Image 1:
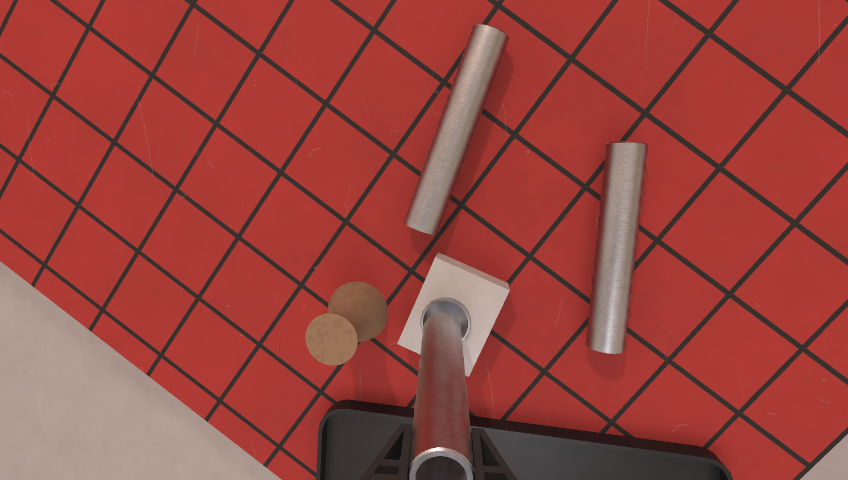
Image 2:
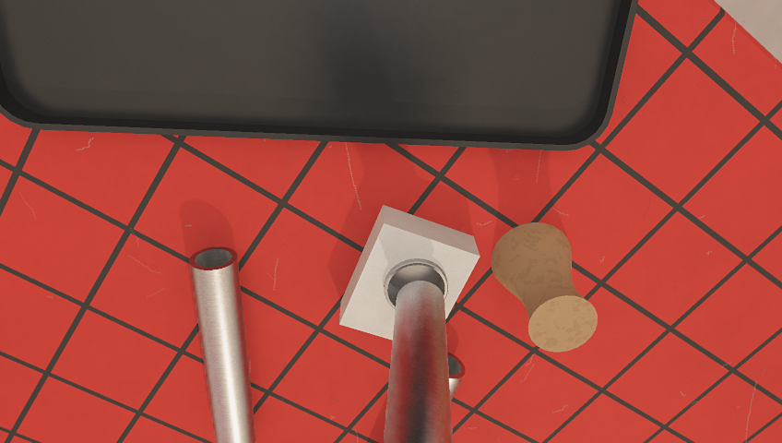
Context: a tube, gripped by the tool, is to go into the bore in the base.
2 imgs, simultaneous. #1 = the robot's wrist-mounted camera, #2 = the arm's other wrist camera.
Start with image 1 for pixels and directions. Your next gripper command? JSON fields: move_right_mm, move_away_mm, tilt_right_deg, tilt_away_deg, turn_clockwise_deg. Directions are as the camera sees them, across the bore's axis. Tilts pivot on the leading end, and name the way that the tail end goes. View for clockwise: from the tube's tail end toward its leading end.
{"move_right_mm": 0.8, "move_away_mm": -0.9, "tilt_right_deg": -6, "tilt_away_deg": -3, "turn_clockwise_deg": 0}
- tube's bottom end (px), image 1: (441, 330)
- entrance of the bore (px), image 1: (445, 323)
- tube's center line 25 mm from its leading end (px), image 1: (441, 351)
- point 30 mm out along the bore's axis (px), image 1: (440, 342)
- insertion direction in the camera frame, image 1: [0.13, -0.13, 0.98]
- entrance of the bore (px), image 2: (416, 289)
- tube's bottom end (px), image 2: (420, 302)
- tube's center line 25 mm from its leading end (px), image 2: (419, 336)
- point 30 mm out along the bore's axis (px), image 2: (421, 333)
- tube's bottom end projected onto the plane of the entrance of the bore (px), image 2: (418, 288)
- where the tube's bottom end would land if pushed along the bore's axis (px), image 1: (443, 324)
